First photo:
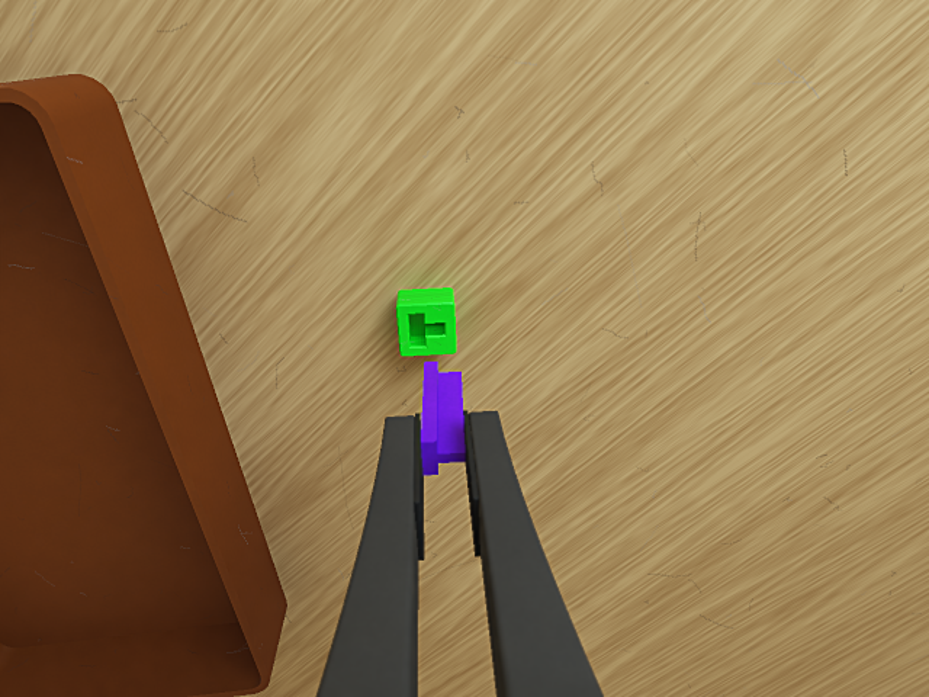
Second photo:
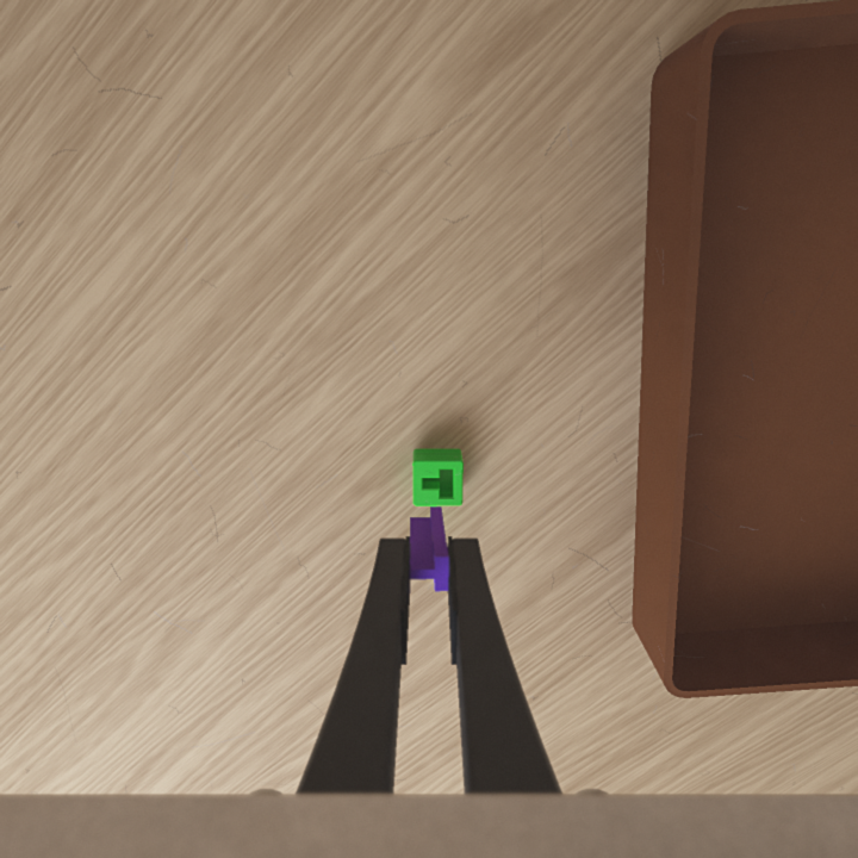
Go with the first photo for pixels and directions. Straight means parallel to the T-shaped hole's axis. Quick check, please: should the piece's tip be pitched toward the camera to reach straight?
No

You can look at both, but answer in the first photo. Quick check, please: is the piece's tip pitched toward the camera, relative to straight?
Yes

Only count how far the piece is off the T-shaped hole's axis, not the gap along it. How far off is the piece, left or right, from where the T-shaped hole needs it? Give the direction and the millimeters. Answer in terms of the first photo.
3.7 mm right

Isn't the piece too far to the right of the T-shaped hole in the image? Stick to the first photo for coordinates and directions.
Yes

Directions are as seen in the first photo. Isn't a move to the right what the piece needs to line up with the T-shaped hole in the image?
No
